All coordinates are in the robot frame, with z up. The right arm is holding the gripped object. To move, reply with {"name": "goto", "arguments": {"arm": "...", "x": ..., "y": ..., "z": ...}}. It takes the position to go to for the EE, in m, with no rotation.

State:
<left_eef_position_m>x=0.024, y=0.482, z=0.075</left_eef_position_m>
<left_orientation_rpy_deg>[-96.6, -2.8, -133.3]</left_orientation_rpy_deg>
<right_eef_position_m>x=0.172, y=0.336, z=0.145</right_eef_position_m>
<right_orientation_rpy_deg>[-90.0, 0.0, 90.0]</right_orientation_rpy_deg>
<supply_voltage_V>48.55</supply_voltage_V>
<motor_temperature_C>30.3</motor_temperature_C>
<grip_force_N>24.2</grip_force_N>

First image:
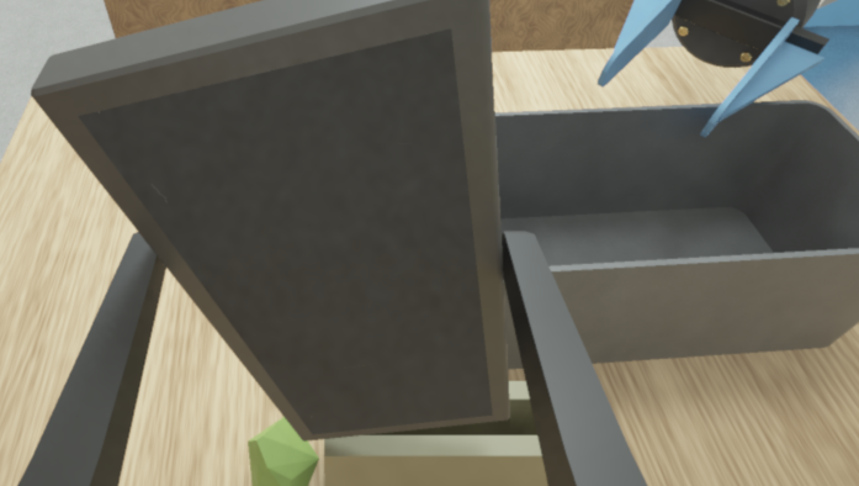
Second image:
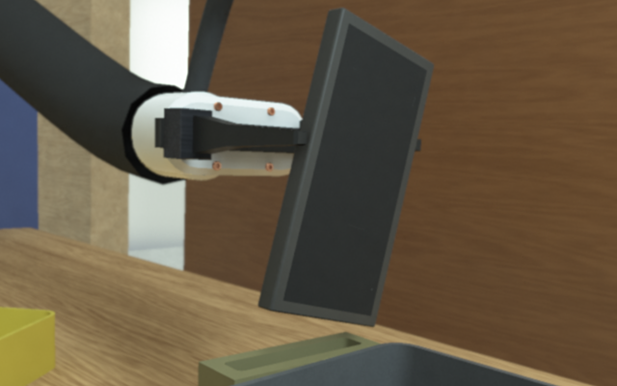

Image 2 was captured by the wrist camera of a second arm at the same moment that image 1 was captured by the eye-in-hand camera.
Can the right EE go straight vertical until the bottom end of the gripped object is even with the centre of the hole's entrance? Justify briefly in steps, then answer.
Now at x=0.172, y=0.336, z=0.145
Move by x=0.000, y=0.000, z=-0.012
x: 0.172 + 0.000 = 0.172
y: 0.336 + 0.000 = 0.336
z: 0.145 - 0.012 = 0.133
Answer: {"name": "goto", "arguments": {"arm": "right", "x": 0.172, "y": 0.336, "z": 0.133}}
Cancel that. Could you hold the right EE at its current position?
{"name": "goto", "arguments": {"arm": "right", "x": 0.172, "y": 0.336, "z": 0.145}}
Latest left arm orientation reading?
[-96.6, -2.8, -133.3]
